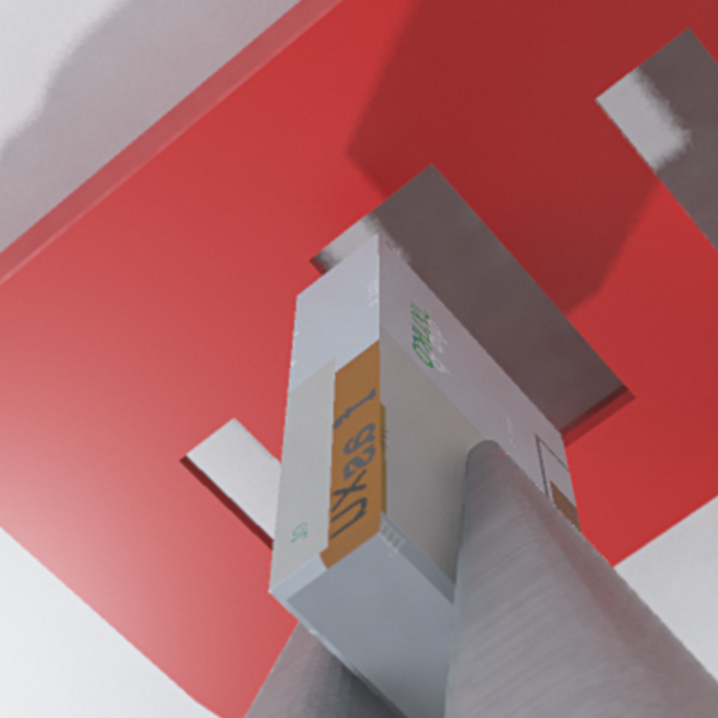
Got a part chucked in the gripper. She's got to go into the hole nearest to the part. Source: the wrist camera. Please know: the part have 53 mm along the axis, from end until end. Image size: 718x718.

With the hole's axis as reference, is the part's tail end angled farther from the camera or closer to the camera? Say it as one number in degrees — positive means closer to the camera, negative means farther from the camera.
1
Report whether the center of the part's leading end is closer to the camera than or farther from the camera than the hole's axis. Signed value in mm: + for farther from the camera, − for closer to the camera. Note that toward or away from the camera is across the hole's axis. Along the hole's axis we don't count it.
-2.5
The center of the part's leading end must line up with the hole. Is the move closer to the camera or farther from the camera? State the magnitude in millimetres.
farther, 2.5 mm
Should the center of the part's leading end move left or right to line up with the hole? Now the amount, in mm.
right, 4.8 mm
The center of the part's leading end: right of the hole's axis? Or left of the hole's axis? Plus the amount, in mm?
left, 4.8 mm
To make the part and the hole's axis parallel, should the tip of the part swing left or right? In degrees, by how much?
0°
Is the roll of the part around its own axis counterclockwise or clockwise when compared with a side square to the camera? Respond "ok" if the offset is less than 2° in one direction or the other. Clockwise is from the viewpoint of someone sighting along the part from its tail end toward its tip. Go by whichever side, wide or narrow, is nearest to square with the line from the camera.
counterclockwise
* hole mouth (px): (476,330)
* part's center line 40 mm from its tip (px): (448,587)
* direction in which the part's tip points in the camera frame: [-0.03, -0.44, 0.89]
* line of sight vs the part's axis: 26°
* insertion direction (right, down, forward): [-0.03, -0.45, 0.89]
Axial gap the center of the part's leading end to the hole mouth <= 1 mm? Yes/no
no
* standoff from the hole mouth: 11.5 mm
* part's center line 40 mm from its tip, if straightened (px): (448,592)
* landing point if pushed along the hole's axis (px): (428,314)
